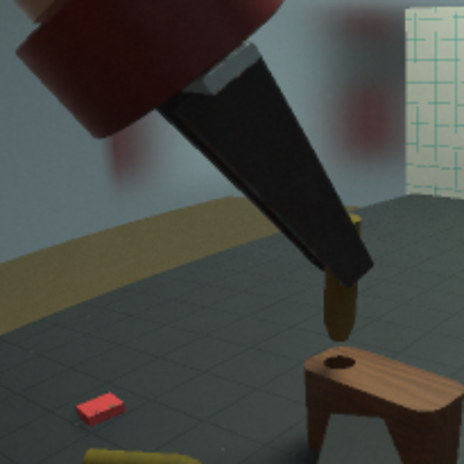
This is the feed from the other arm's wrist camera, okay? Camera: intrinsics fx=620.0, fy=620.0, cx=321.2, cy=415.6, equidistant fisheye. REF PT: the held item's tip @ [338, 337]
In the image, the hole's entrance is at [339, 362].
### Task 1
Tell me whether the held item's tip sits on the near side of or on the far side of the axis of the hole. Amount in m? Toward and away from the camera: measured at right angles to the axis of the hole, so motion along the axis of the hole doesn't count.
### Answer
Hard to tell from this view: somewhere between 0.0050 m to the near side and 0.0060 m to the far side. I'd look again from closer, or from another side.

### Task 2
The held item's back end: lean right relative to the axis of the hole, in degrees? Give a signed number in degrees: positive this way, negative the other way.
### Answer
+3
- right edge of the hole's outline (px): [355, 362]
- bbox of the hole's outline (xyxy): [323, 355, 355, 369]
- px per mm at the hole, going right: 2.2
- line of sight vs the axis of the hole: 65°
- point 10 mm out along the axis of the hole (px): [338, 341]
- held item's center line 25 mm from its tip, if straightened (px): [337, 283]
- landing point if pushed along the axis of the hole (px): [339, 362]
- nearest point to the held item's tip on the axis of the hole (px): [338, 337]
